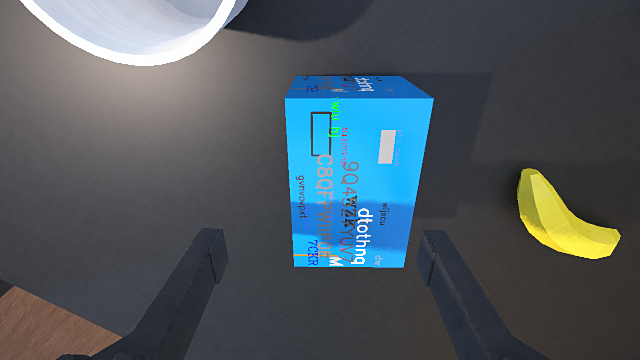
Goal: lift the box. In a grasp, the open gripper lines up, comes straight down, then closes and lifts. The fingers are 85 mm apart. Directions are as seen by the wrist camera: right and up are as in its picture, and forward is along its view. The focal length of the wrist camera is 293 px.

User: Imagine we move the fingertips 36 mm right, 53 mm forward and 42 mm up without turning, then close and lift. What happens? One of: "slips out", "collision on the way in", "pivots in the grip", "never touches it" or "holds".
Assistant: collision on the way in

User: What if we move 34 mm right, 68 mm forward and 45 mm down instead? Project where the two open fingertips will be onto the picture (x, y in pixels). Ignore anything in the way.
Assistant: (308, 288) and (435, 290)

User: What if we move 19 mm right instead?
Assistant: (268, 244) and (461, 246)
